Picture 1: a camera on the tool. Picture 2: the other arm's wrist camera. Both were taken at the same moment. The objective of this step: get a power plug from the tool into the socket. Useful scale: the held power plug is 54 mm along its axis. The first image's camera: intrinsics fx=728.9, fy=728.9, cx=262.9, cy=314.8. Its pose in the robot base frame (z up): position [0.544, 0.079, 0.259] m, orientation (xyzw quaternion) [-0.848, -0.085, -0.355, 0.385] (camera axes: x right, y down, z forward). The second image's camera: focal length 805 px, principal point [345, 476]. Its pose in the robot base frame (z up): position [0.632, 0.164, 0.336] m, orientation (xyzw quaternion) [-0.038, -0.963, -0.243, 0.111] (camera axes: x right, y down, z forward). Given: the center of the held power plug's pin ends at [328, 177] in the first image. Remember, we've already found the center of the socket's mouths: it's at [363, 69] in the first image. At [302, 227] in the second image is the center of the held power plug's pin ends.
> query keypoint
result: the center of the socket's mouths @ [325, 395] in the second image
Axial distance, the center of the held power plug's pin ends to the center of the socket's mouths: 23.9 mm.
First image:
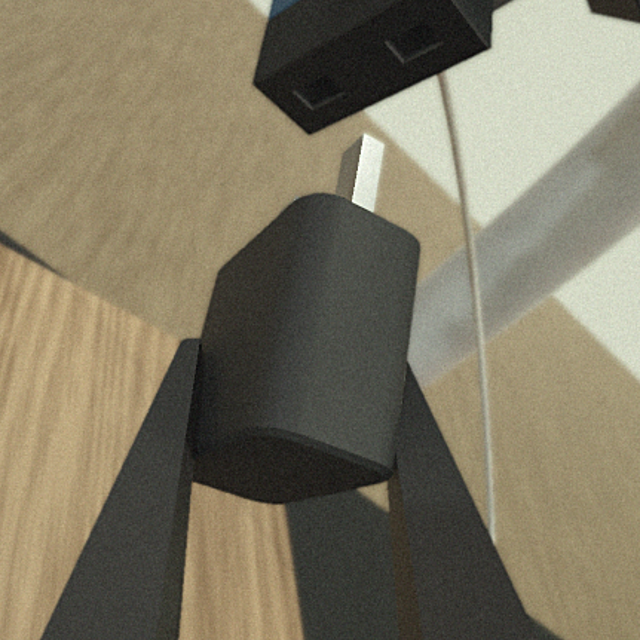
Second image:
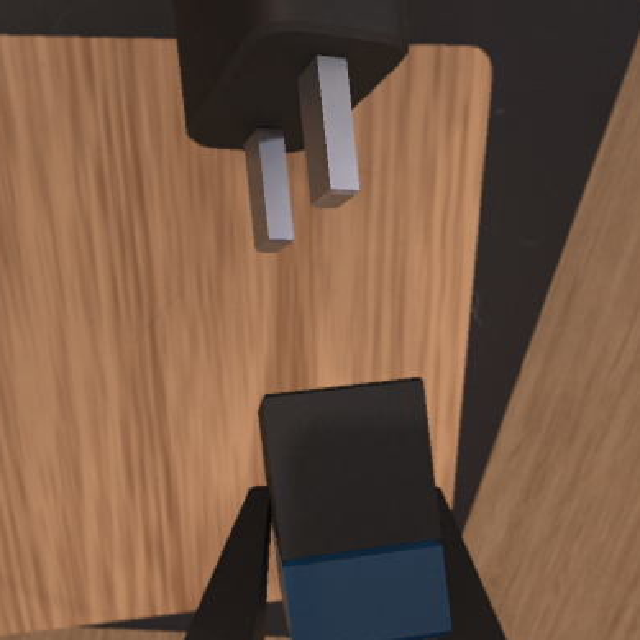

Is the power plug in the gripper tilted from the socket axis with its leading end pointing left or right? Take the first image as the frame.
right

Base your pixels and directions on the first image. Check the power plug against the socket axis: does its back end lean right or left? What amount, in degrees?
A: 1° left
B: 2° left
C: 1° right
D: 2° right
B

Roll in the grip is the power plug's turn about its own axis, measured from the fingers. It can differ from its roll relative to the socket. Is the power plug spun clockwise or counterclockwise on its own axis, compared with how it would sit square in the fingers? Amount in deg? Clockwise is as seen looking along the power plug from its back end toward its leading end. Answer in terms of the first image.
clockwise, 30°

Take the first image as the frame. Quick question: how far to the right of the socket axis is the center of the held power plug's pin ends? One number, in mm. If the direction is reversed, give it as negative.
-3.3

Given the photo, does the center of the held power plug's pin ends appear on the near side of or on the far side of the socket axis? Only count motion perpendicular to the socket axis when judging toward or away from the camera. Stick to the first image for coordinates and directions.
far side

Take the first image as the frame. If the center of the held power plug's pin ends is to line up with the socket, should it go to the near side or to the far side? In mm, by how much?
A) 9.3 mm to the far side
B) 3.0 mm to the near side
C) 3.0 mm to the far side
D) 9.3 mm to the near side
B

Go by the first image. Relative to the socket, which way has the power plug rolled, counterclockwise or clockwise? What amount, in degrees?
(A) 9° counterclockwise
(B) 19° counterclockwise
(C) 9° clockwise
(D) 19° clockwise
B

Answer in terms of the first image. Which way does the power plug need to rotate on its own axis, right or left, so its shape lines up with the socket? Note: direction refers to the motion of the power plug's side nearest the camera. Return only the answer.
right

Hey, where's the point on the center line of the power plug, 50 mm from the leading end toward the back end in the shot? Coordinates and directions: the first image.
[273, 448]

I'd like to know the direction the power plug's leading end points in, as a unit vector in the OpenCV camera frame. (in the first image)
[0.20, -0.87, 0.44]

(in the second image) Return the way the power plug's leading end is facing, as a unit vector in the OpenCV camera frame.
[0.10, 0.99, 0.04]

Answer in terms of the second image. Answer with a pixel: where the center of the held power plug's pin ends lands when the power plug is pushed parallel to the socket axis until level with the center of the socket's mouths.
[322, 397]

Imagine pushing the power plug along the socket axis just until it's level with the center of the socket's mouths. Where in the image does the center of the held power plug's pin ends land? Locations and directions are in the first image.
[344, 78]
